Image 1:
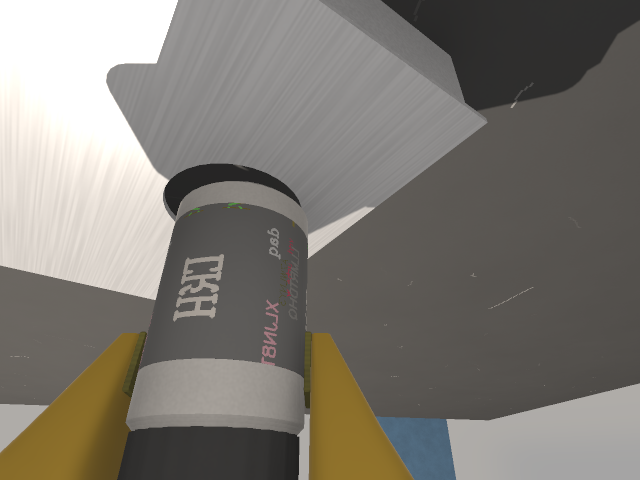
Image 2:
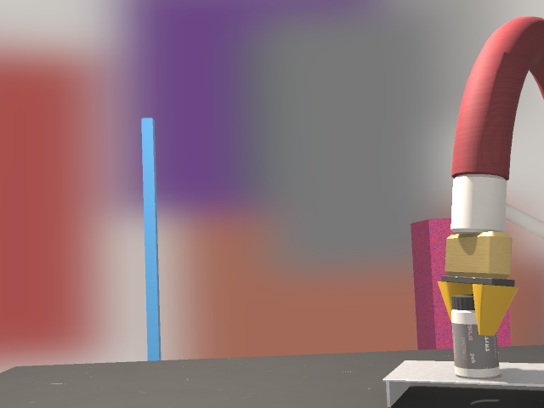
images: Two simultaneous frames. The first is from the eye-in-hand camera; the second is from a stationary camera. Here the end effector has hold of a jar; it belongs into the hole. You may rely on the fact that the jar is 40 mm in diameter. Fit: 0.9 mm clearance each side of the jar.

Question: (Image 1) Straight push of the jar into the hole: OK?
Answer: No. Move the jar 3.7 mm left and 3.0 mm toward the camera. Then push it straight in.
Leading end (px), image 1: (245, 218)
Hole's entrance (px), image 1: (234, 211)
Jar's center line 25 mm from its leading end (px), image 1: (236, 290)
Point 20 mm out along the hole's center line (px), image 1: (225, 268)
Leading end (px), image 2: (477, 375)
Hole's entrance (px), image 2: (479, 374)
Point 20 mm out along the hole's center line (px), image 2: (478, 353)
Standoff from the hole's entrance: 0.1 mm
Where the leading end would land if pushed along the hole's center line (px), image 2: (477, 375)
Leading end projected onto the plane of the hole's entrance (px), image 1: (245, 218)
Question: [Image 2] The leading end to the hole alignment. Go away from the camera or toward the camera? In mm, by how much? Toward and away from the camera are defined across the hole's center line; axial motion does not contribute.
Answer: Away, 4.3 mm
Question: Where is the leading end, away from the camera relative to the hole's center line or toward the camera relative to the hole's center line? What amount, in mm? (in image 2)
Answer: Toward, 4.3 mm
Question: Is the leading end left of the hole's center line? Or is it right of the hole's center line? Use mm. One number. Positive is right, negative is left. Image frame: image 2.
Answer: -2.0
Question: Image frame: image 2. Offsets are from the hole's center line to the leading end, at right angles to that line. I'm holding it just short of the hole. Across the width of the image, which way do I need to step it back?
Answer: To the right.
